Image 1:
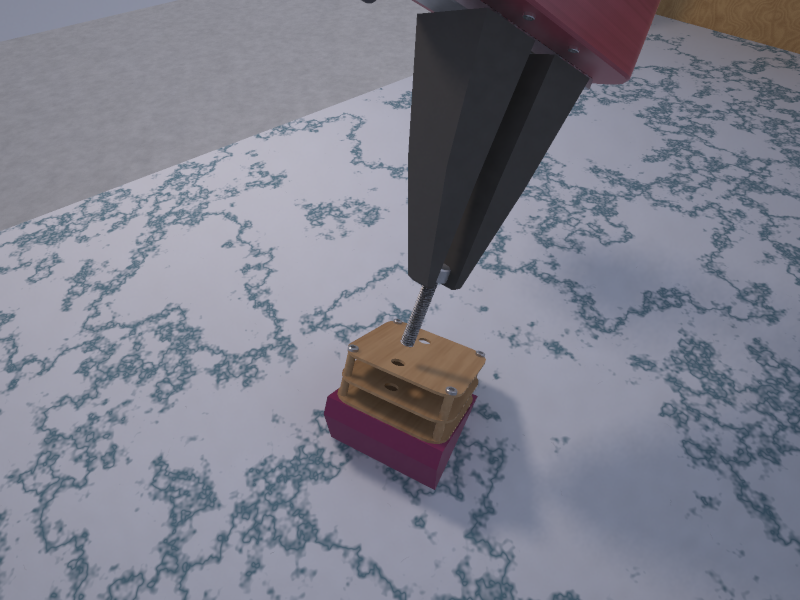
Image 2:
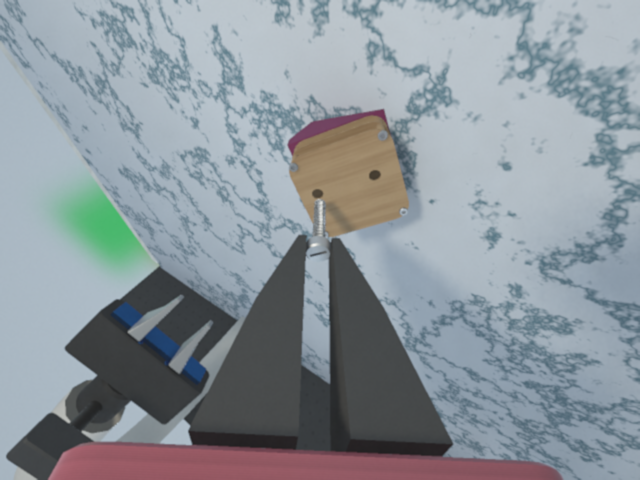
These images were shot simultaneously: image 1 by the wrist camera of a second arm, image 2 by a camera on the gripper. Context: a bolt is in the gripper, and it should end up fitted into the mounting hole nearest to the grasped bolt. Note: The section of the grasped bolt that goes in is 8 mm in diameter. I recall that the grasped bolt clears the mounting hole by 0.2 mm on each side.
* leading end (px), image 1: x=406, y=343
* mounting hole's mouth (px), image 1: x=398, y=362
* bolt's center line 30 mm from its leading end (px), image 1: x=425, y=296
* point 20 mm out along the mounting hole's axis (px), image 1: x=406, y=330
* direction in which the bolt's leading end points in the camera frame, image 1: [-0.32, 0.88, 0.36]
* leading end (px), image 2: x=319, y=203
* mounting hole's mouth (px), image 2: x=317, y=194
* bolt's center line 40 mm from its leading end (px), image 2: x=318, y=243
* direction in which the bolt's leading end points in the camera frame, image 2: [0.02, -0.68, 0.74]
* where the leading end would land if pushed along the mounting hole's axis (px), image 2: x=320, y=195
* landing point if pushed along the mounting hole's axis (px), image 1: x=401, y=362
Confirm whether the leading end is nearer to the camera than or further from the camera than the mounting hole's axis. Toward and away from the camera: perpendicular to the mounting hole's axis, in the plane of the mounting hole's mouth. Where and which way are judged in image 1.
further
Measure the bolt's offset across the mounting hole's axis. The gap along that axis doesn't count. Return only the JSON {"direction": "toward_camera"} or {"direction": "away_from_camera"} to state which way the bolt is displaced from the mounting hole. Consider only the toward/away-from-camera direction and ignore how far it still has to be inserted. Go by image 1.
{"direction": "away_from_camera"}
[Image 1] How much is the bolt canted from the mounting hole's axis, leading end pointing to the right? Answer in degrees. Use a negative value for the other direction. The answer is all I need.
-6
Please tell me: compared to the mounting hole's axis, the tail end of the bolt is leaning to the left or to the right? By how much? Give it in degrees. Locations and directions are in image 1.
right, 6°
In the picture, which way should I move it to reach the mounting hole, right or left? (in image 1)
left
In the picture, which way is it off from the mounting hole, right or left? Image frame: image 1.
right
